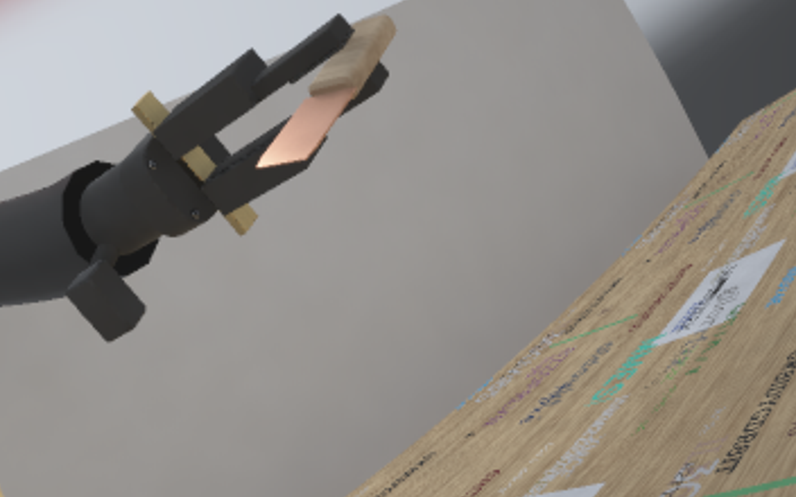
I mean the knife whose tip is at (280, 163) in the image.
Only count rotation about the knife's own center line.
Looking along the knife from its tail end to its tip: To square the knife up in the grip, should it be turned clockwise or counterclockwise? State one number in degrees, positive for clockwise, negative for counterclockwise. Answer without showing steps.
17
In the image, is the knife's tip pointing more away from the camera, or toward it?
Toward
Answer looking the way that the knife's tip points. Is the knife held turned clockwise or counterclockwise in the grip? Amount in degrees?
Counterclockwise, 17°
